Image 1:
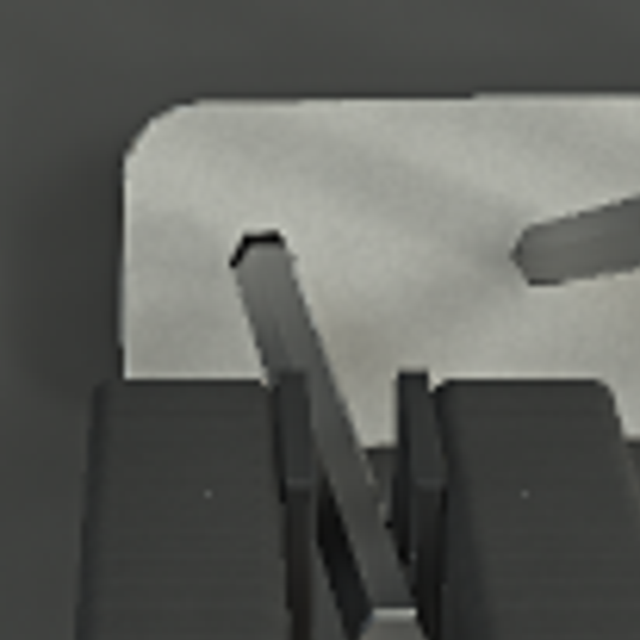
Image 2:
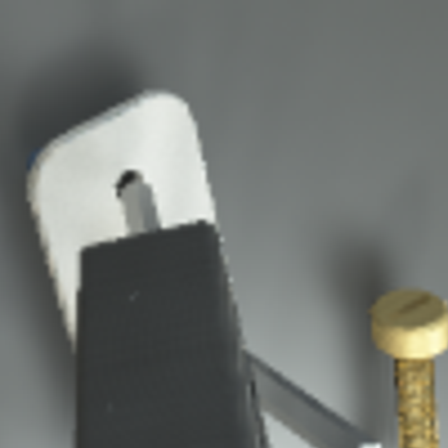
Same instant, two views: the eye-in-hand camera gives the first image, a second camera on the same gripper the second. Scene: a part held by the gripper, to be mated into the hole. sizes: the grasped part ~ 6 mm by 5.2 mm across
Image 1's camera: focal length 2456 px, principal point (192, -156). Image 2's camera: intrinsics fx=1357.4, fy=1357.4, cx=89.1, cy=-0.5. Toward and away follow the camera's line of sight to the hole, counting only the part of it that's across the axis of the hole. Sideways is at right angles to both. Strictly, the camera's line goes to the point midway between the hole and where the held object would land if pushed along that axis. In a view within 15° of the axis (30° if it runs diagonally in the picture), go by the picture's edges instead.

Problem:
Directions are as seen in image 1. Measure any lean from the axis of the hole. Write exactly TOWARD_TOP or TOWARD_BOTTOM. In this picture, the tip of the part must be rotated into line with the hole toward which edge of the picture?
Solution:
TOWARD_BOTTOM
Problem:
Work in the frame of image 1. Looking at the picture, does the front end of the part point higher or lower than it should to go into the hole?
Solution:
higher
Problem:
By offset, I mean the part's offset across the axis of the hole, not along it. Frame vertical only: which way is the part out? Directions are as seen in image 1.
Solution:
Toward the bottom
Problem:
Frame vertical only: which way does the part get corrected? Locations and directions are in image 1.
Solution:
Toward the top
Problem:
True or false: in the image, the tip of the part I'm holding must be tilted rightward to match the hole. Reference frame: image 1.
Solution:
True
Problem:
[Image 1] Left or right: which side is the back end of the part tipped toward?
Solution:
Right
